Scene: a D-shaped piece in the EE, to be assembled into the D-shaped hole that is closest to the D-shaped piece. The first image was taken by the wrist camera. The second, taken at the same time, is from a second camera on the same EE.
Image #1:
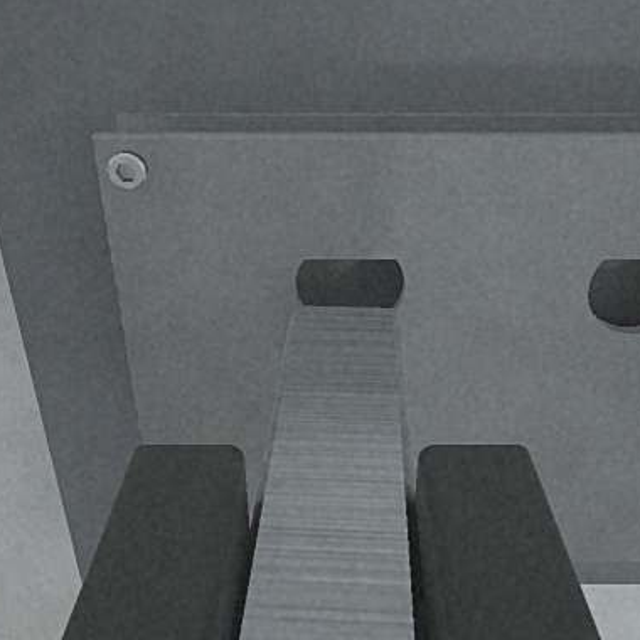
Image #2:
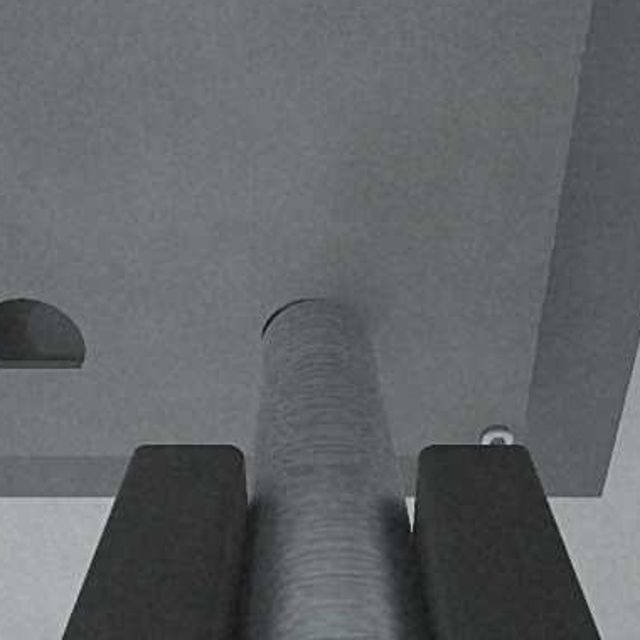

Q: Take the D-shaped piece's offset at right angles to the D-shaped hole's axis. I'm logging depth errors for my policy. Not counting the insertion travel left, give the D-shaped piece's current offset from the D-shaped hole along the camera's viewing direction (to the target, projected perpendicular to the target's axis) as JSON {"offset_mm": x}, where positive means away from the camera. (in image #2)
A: {"offset_mm": -4.6}
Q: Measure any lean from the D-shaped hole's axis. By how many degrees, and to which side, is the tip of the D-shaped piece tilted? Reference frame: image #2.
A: 3° to the left
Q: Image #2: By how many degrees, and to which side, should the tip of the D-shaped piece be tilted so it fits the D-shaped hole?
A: 3° to the right
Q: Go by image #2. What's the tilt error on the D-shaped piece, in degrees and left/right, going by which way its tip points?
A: 3° left
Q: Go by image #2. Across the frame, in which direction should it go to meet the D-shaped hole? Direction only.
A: left
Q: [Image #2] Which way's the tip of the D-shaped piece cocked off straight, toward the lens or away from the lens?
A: Away
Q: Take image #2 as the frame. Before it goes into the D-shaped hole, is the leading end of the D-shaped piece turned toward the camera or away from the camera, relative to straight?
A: away
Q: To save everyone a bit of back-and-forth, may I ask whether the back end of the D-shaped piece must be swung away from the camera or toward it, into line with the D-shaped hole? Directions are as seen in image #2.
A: Away
